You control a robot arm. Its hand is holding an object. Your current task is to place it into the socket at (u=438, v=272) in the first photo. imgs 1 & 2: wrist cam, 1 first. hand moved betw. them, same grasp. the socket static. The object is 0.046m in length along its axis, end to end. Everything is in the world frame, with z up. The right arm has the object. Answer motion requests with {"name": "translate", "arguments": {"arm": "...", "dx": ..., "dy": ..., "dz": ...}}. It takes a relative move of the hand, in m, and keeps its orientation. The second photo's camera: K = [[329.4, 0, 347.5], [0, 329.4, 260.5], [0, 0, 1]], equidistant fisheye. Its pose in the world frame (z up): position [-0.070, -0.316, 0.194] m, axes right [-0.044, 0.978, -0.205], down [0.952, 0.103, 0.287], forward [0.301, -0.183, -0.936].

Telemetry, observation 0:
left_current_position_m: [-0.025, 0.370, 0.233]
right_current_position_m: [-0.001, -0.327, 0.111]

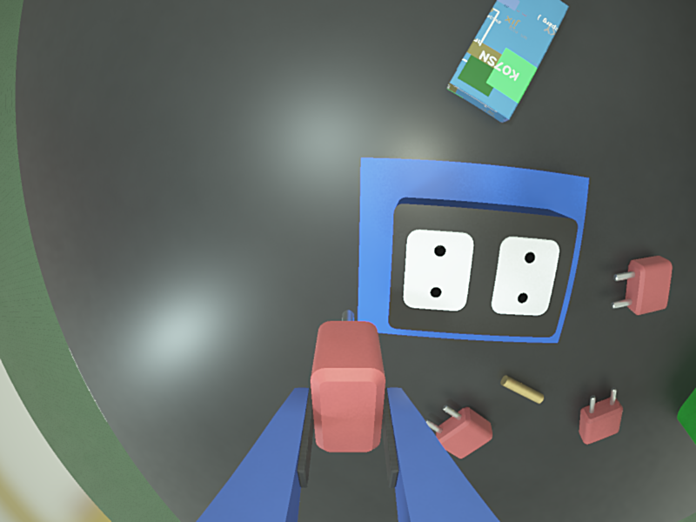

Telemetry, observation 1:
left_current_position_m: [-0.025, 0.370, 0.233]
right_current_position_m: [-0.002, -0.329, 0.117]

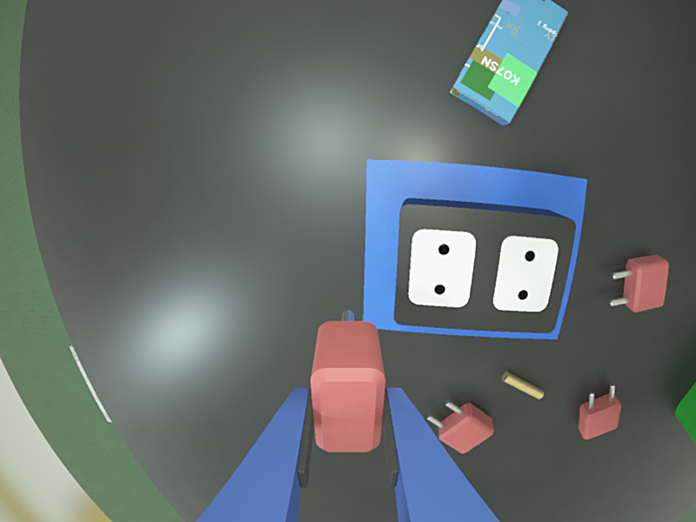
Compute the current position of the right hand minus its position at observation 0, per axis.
[-0.001, -0.002, 0.006]
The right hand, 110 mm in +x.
{"name": "translate", "arguments": {"arm": "right", "dx": 0.110, "dy": 0.000, "dz": 0.000}}
